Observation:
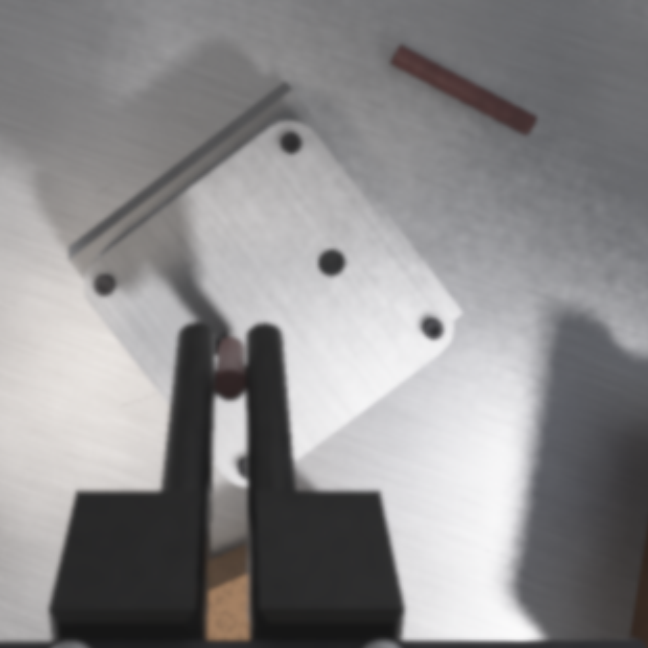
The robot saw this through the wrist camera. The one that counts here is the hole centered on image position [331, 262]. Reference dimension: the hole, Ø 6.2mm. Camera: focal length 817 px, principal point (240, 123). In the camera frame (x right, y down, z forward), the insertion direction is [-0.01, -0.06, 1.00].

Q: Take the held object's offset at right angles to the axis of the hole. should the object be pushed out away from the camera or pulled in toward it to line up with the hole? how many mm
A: pulled in toward the camera, 13 mm
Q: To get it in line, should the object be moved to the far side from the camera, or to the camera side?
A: To the camera side, 13 mm.
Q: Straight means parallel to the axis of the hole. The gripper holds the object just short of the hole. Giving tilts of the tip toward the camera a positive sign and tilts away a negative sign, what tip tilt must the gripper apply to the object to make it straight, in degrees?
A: +9°
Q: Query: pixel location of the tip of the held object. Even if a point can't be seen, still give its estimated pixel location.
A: (231, 349)
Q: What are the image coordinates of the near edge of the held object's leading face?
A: (229, 336)
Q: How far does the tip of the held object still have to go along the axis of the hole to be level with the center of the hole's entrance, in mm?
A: Unclear from nearly end-on: probably 0 to 7 mm. A look from the side would help.
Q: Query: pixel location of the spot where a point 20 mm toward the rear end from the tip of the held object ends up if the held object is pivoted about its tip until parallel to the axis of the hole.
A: (231, 384)
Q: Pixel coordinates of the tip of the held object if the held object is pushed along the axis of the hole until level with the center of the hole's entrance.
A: (231, 344)
